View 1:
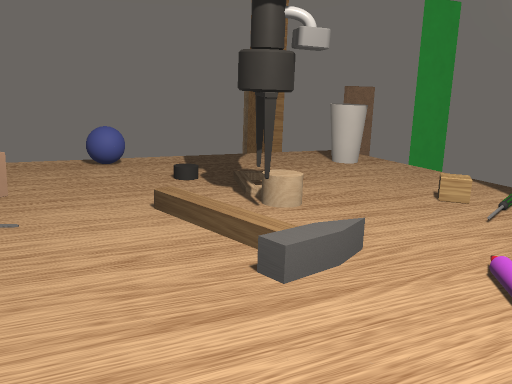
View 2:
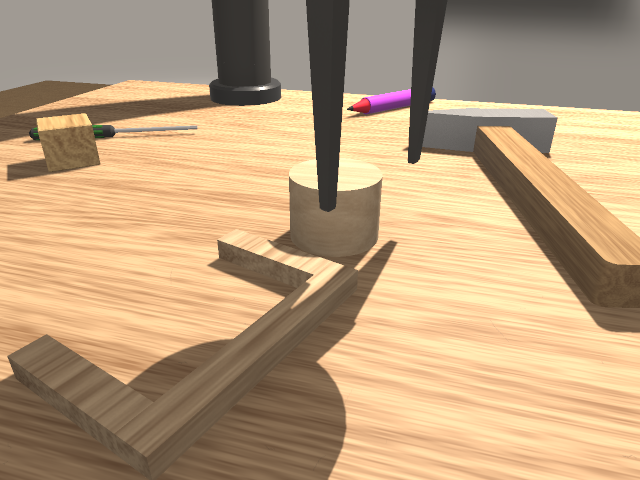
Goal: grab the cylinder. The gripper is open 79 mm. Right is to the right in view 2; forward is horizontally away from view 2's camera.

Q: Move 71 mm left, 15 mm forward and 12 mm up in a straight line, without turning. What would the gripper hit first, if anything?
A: Nothing
